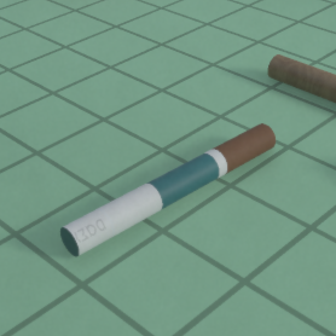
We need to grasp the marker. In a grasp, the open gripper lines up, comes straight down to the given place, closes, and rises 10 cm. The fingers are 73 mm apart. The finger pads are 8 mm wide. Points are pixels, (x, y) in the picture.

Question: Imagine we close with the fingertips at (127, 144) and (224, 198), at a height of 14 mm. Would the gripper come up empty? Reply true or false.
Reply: true
